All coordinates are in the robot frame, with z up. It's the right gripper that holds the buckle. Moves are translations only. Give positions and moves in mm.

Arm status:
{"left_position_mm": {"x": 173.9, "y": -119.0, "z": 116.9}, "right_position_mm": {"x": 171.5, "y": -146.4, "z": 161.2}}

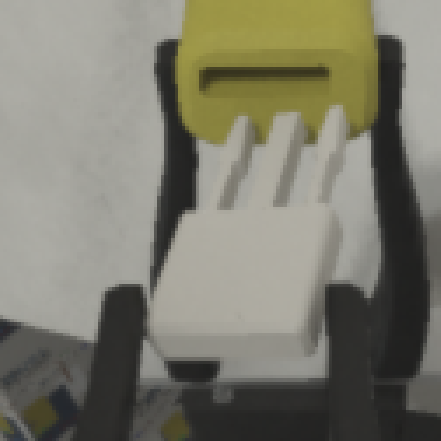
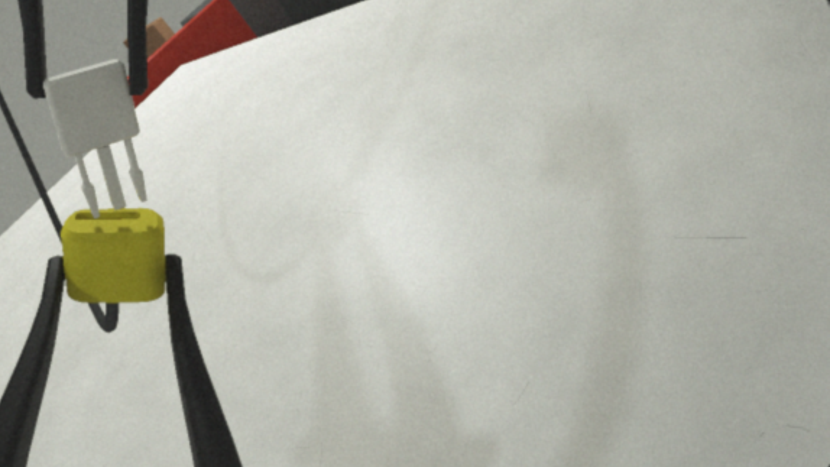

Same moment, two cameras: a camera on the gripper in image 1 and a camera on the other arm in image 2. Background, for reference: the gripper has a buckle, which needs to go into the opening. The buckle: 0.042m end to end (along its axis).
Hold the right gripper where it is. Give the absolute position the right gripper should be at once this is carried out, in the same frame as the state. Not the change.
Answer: {"x": 171.5, "y": -146.4, "z": 161.2}
